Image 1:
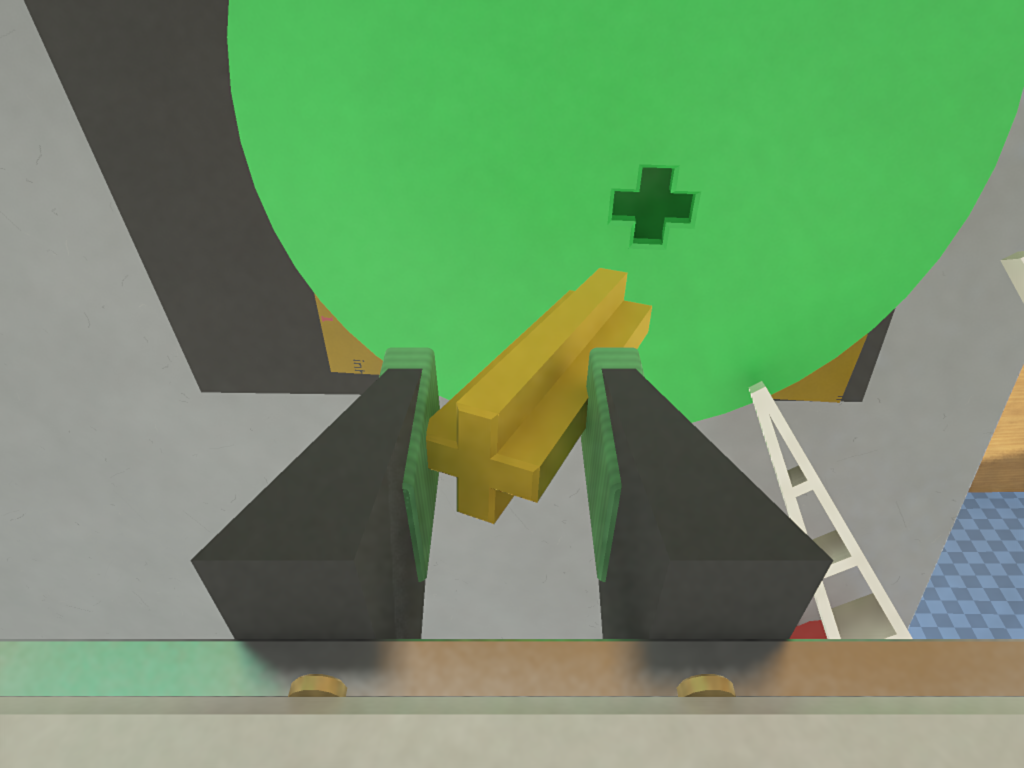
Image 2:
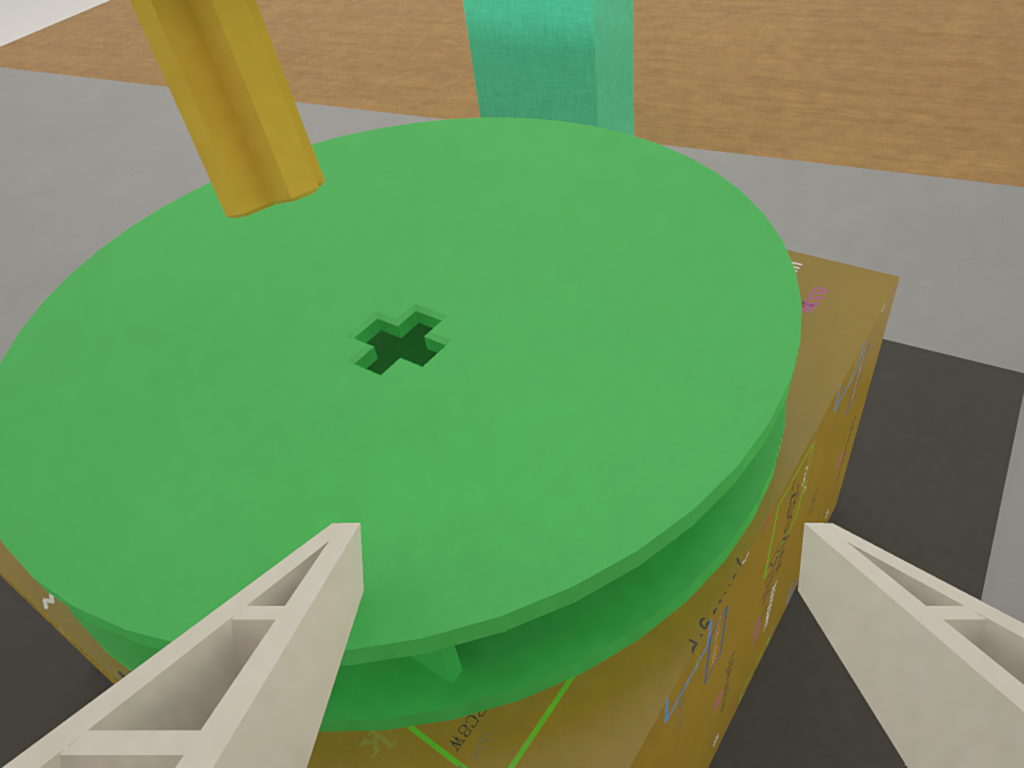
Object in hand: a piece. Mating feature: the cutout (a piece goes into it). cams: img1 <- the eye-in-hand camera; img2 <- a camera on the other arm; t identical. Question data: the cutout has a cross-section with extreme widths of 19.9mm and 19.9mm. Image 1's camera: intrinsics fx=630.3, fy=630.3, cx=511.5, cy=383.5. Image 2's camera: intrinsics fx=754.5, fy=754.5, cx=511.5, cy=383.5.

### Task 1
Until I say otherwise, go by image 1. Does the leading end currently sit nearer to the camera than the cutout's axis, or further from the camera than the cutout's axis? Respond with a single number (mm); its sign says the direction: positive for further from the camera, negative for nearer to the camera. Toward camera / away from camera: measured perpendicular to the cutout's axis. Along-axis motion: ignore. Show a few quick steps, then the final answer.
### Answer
Image 1: leading end at [609, 309], cutout at [653, 208]
Image 2: leading end at [278, 201], cutout at [398, 338]
Let g be the gap along the axis, d the offset away from image 1's camera, and s the offset to the right in image 1
s ≈ -12.7 mm
In image 1 it looks 18.3 mm out along the axis: 0.39 g + 0.92 d + 0.09 s = 18.3
In image 2 it looks 29.4 mm out along the axis: 0.79 g - 0.47 d - 0.38 s = 29.4
Solving: g = 34.9 mm, d = 6.3 mm
So: 6.3
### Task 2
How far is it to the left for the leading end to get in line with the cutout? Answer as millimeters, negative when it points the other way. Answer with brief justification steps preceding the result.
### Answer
Leading end at [609, 309], cutout at [653, 208]
Gap along the axis ≈ 34.9 mm
Pushed straight in, it lands at [606, 241]
Its miss has a component of 50.7 px to the left
Scale that way ≈ 4.01 px/mm
Offset = 50.7 / 4.01 = 12.6 mm
So: -12.6
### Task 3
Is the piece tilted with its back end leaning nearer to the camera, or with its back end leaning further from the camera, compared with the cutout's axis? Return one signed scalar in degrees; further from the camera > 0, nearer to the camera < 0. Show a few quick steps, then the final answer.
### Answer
Leading end at [609, 309]
50 mm back along its center line: [516, 418]
If it were straight, that would be at [617, 476]
The difference has a component of 53.7 px nearer to the camera
At about 4.87 px/mm, that's 53.7 / 4.87 = 11.0 mm
Its back end leans asin(11.0 / 50) = 13° that way, so its leading end points further from the camera
So: -13
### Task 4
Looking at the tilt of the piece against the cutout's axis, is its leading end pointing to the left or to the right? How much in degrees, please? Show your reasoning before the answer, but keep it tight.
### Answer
Leading end at [609, 309]
50 mm back along its center line: [516, 418]
If it were straight, that would be at [617, 476]
The difference has a component of 89.3 px to the left
At about 6.47 px/mm, that's 89.3 / 6.47 = 13.8 mm
Its back end leans asin(13.8 / 50) = 16° that way, so its leading end points to the right
So: 16° right
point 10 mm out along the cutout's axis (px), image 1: [656, 225]
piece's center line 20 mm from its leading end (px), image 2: [231, 88]
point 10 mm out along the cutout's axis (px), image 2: [387, 300]
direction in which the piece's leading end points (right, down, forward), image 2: [0.28, 0.88, 0.39]
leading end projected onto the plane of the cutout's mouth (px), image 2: [332, 347]
